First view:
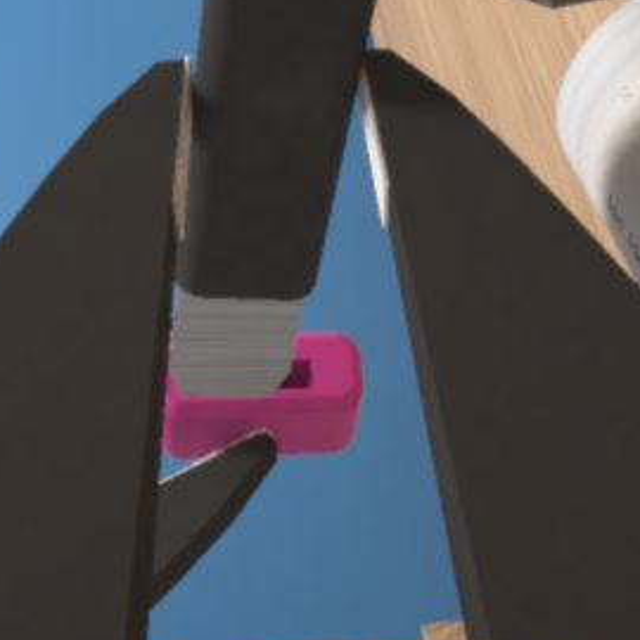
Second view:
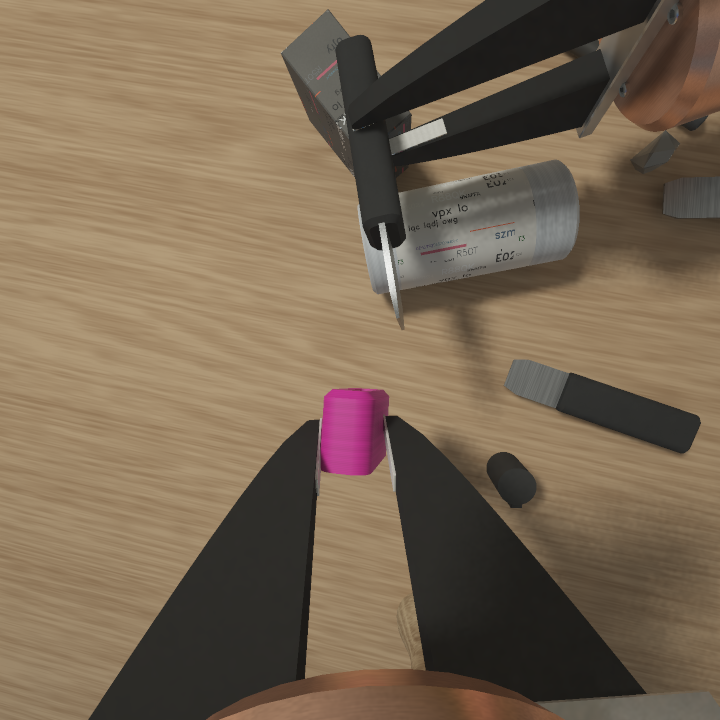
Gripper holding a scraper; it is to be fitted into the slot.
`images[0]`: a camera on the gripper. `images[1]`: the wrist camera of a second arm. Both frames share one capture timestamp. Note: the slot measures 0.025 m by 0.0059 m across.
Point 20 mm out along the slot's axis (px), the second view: (366, 332)
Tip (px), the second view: (400, 324)

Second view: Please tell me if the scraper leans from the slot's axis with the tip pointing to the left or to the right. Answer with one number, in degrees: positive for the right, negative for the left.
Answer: 12

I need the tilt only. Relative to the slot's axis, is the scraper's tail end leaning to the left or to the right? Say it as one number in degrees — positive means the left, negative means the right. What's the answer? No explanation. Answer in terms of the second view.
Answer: 12
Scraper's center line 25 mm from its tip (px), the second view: (388, 254)
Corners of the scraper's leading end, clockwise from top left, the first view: (180, 391), (268, 392), (269, 397), (180, 396)

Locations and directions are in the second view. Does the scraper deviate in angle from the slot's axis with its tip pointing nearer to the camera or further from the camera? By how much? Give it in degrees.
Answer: Nearer, 8°

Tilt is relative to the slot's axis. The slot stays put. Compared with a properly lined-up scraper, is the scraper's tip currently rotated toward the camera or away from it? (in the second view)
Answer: The tip is rotated 8° toward the camera.
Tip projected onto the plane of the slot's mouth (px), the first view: (225, 440)
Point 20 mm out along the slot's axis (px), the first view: (252, 331)

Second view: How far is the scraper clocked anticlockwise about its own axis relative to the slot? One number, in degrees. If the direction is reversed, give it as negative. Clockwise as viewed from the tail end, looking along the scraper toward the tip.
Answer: 0
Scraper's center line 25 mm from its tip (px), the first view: (240, 299)
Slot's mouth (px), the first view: (251, 375)

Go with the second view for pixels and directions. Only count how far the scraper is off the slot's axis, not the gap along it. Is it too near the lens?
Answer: Yes

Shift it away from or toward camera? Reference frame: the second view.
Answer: Away
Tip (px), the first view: (224, 394)
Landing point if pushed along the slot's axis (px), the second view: (396, 392)
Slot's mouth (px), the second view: (363, 389)

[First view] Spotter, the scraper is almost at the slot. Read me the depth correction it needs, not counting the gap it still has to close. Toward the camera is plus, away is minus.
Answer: -12.4 mm

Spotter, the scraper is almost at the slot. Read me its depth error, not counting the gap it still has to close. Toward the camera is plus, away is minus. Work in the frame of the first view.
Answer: +12.4 mm

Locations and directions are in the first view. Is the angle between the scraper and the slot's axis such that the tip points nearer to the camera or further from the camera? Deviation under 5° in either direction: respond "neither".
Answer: Nearer

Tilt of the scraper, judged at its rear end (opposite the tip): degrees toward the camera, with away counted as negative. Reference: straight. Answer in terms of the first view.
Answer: -13°
